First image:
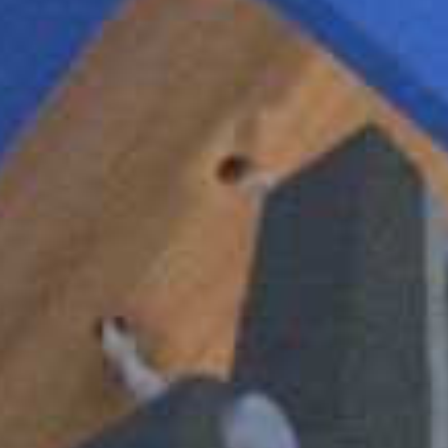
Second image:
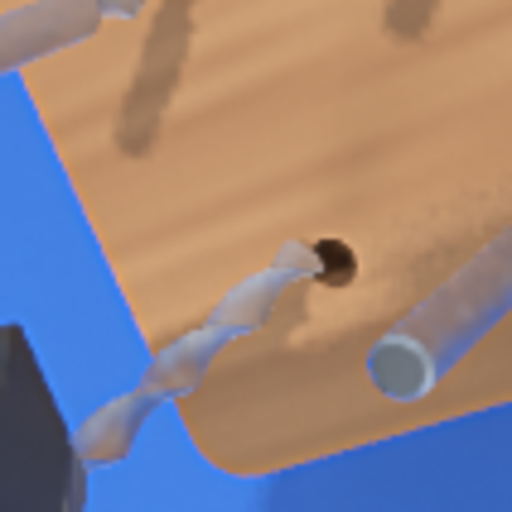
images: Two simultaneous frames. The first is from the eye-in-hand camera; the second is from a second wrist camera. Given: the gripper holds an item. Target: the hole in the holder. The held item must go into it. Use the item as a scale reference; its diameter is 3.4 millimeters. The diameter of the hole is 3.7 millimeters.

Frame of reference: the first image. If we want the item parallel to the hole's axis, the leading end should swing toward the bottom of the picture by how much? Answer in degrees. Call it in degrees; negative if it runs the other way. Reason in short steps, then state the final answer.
Leading end at (252, 183)
10 mm back along its center line: (286, 196)
If it were straight, that would be at (285, 214)
The difference has a component of 16.8 px toward the top of the picture
At about 8.37 px/mm, that's 16.8 / 8.37 = 2.0 mm
Its tail end leans asin(2.0 / 10) = 12° that way, so its leading end points toward the bottom of the picture
=> -12
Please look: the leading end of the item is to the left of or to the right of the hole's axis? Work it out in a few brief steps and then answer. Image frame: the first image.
Leading end at (252, 183), hole at (232, 171)
Gap along the axis ≈ 2.5 mm
Pushed straight in, it lands at (244, 176)
Its miss has a component of 11.3 px right
Scale that way ≈ 8.17 px/mm
Offset = 11.3 / 8.17 = 1.4 mm
=> right
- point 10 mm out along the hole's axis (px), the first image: (265, 201)
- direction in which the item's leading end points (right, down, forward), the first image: [-0.46, -0.18, 0.87]
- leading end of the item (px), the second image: (304, 255)
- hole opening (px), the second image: (331, 263)
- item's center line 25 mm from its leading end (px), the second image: (108, 435)
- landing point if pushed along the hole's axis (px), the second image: (318, 245)
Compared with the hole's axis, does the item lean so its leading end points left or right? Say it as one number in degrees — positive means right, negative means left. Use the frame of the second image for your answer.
5
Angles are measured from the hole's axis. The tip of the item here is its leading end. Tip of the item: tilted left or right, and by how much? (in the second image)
Right by 5°
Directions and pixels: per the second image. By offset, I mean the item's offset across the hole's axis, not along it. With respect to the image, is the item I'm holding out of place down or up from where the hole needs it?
up
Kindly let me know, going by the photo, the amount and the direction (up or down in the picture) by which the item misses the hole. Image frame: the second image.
Up, 1.2 mm
